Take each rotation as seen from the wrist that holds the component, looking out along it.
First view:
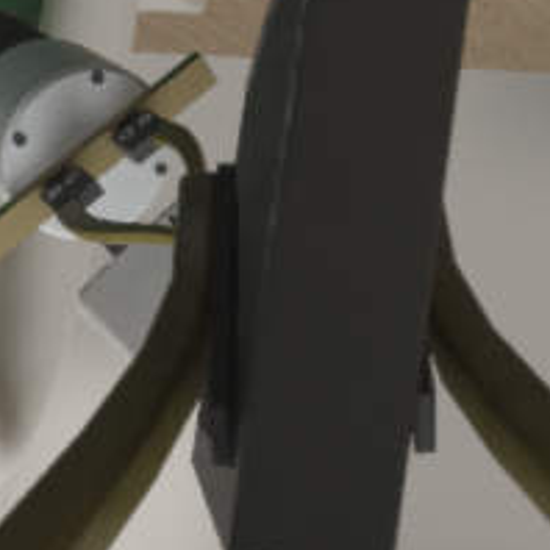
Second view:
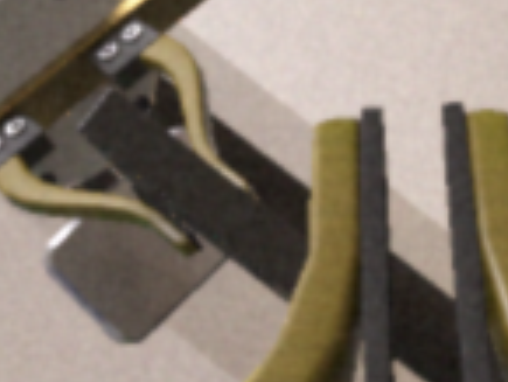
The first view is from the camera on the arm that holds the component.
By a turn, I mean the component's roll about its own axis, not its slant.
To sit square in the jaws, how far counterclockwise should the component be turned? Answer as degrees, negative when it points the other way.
+11
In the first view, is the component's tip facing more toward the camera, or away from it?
away
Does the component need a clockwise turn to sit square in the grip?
no
